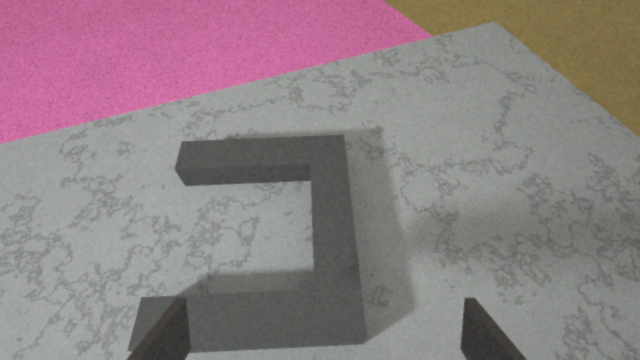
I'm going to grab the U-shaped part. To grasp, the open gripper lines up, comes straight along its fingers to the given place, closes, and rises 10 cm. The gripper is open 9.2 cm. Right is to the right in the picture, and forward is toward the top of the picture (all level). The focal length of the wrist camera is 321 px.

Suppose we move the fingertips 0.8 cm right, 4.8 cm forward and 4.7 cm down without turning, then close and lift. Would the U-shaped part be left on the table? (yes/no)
no

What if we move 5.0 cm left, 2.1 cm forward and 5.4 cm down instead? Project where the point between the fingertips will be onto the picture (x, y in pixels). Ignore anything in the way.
[227, 298]

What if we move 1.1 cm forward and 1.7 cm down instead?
[324, 300]
